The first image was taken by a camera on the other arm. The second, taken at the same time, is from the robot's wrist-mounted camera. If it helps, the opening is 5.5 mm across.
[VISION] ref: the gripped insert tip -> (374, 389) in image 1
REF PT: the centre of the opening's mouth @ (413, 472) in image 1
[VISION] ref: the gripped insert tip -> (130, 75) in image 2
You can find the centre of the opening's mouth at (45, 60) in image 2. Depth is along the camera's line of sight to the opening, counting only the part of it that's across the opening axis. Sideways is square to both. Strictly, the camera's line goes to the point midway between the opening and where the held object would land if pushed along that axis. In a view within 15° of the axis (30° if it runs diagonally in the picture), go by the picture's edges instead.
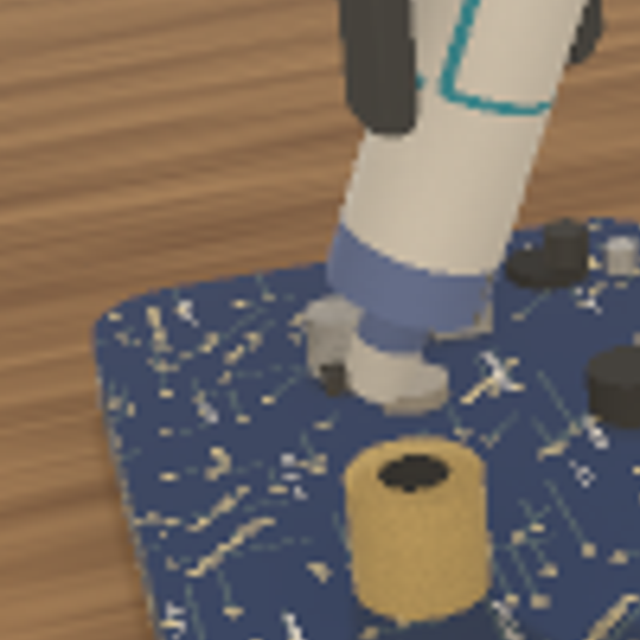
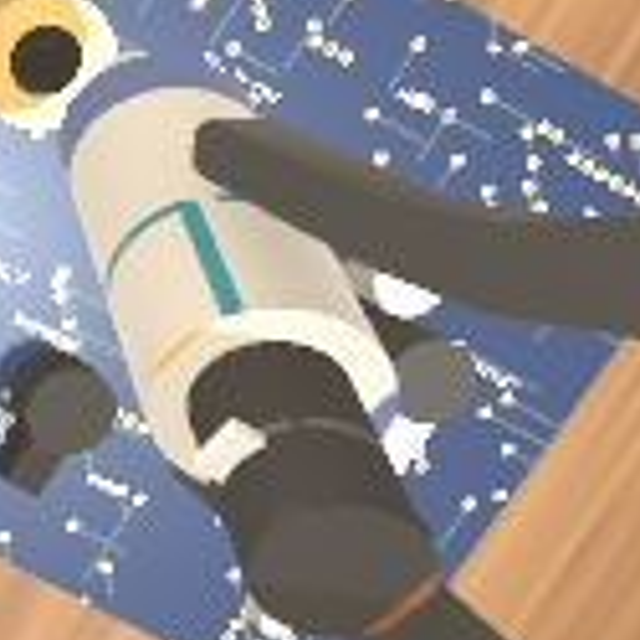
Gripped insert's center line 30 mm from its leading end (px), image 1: (486, 27)
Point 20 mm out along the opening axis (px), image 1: (393, 231)
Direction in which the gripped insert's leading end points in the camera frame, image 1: [-0.28, 0.91, 0.30]
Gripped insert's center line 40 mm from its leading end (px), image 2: (283, 437)
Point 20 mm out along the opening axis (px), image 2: (175, 126)
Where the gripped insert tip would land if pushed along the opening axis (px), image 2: (94, 58)
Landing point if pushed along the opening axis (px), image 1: (380, 457)
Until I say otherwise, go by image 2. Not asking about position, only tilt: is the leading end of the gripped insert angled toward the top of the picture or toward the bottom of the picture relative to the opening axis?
Up
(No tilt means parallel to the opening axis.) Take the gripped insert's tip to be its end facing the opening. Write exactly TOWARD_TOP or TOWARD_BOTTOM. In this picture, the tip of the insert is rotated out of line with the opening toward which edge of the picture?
TOWARD_TOP
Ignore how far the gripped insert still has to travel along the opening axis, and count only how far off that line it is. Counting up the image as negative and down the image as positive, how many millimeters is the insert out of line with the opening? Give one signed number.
-1.7 mm
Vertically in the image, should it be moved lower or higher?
Lower
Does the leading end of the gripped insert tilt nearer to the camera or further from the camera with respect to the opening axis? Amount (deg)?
Further, 4°
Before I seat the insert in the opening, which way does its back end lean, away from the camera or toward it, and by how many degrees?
Toward the camera, by 4 degrees.
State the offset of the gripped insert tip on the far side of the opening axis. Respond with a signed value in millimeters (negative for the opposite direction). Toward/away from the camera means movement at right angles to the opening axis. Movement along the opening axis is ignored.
3.2
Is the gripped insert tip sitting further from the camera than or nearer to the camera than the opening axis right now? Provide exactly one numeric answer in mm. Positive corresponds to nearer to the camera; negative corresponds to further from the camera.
-3.2
